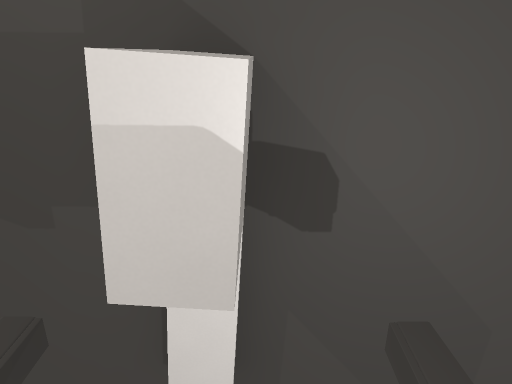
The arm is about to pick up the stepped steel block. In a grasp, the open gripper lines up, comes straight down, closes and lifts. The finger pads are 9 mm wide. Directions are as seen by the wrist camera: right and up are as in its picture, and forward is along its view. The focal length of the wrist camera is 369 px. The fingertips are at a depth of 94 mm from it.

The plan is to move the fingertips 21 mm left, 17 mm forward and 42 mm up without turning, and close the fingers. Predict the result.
It's held firmly, and lifts cleanly.

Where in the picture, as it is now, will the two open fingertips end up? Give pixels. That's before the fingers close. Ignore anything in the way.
(8, 171) and (295, 174)
